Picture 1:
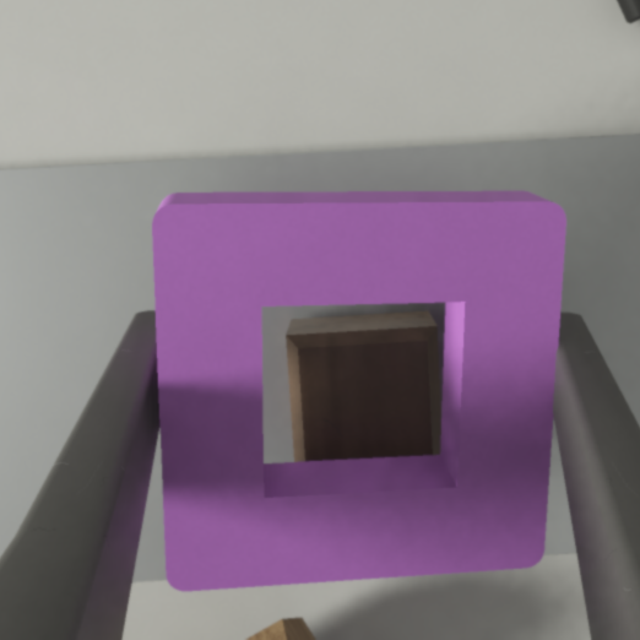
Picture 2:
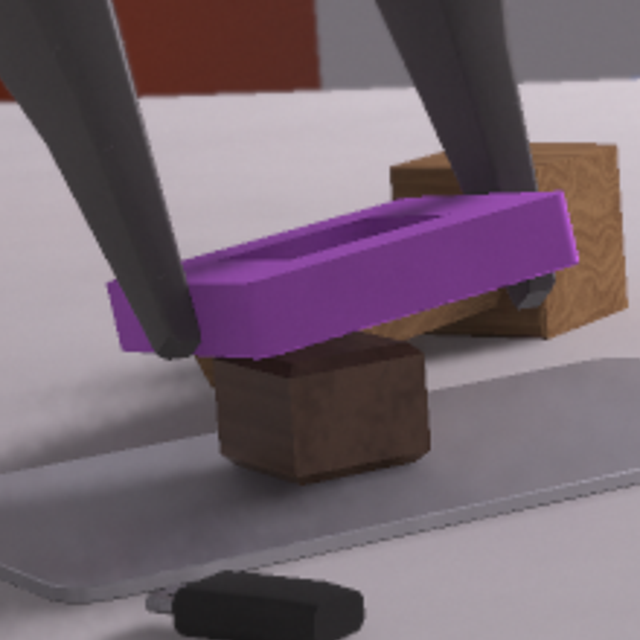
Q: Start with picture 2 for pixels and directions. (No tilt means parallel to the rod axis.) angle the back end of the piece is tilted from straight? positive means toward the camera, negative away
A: -3°

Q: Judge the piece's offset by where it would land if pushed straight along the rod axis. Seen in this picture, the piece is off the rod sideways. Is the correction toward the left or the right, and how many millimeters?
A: Toward the left, 5.2 mm

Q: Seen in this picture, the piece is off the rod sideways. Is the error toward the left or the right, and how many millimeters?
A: Toward the right, 5.2 mm

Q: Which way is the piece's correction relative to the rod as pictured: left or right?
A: Left

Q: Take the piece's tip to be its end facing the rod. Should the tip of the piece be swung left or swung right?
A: It should be swung left.

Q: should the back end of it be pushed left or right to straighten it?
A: right

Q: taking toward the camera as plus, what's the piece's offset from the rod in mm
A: +5.6 mm

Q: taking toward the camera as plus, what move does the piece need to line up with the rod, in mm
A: -5.6 mm
